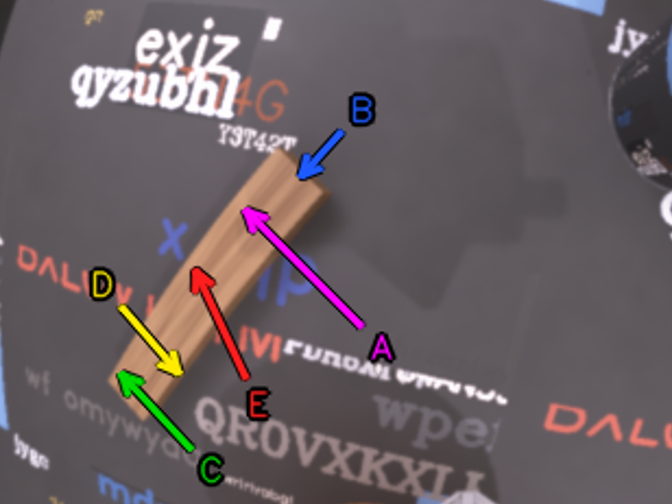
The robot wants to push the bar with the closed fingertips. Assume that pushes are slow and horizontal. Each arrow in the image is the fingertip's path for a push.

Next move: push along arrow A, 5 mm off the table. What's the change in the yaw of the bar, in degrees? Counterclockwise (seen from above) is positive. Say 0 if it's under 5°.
21
